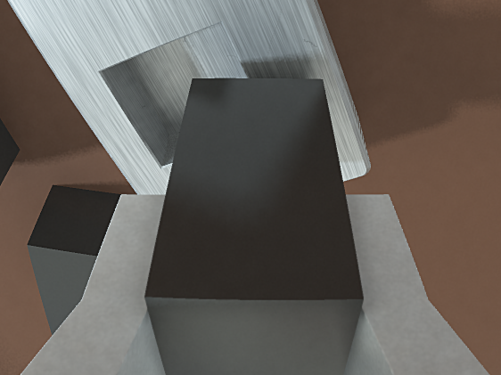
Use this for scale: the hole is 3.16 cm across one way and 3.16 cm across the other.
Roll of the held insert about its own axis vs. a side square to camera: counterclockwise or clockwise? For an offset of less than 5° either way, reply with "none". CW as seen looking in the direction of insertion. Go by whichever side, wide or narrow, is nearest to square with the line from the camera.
none
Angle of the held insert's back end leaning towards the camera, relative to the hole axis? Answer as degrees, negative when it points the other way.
1
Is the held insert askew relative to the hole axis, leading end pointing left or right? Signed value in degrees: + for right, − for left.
0
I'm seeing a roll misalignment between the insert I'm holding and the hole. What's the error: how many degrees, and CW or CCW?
22° CW
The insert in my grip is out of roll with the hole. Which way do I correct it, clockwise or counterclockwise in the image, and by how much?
Counterclockwise, by 22°.
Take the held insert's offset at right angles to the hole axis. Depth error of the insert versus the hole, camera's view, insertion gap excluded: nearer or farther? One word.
farther
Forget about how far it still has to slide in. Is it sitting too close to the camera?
No
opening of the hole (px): (187, 102)
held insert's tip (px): (257, 132)
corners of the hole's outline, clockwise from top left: (100, 72), (221, 23), (272, 132), (161, 167)
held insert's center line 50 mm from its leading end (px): (254, 307)
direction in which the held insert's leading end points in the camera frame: [0.01, -0.60, 0.80]
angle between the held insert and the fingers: 3°
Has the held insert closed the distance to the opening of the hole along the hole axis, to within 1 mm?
no
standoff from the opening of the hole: 5.9 mm
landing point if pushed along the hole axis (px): (257, 118)
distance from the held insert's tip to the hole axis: 17.4 mm
